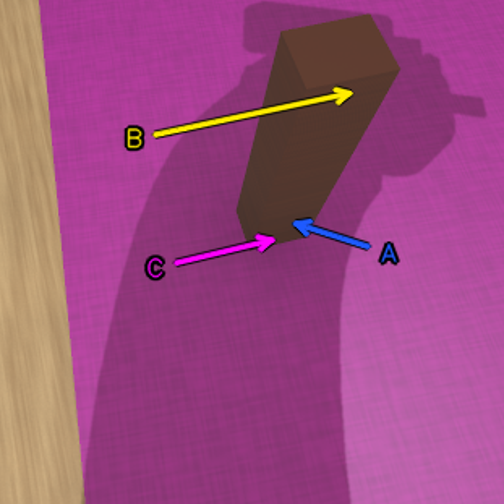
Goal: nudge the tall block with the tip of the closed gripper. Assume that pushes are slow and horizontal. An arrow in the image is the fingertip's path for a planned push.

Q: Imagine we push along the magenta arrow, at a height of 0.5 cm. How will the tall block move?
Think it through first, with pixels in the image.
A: The push goes from (176, 262) to (271, 240).
In the image, it goes mostly right.
The center of mass is at (295, 159). Projected to the push's height, it's at (271, 219).
The push's line passes below the center of mass.
Pushing right, below the center of mass, turns it counterclockwise.
Answer: It slides, and turns counterclockwise by about 40° (seen from above).
